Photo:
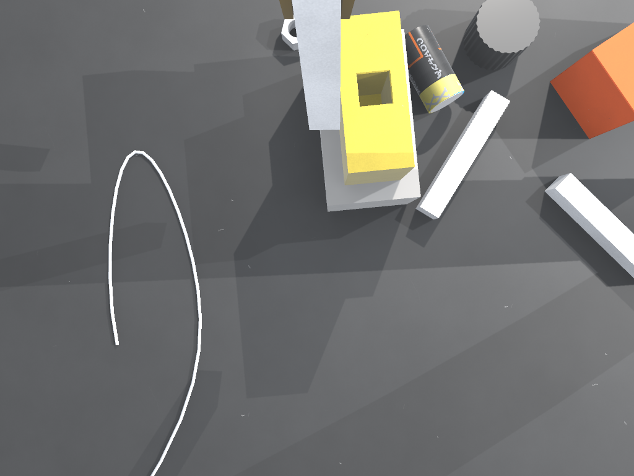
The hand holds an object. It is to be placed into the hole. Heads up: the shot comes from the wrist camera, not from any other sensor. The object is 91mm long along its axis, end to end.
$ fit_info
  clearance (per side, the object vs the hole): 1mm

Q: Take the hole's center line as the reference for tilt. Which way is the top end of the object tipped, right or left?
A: It's tipped left.
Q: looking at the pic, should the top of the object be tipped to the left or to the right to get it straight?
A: right
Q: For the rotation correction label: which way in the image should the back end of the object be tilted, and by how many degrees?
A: Right, 3°
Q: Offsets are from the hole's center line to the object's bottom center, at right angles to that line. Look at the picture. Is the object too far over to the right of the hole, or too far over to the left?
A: left
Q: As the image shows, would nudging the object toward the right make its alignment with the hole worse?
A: No
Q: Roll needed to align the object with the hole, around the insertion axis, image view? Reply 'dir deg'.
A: ccw 5
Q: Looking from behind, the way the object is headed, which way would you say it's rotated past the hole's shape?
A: Clockwise.
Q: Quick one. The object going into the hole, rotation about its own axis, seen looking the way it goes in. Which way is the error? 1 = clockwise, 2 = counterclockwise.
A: 1
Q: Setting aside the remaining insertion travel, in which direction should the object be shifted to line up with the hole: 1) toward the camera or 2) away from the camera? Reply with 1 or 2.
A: 2
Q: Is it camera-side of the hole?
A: Yes.
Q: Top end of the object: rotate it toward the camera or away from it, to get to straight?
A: Toward
